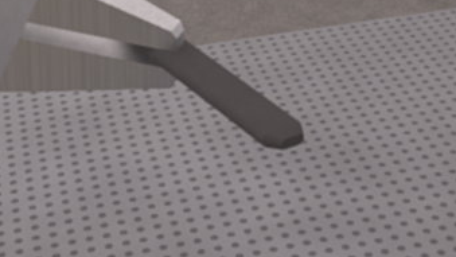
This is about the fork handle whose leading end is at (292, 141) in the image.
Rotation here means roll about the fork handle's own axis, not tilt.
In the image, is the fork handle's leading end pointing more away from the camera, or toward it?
Toward
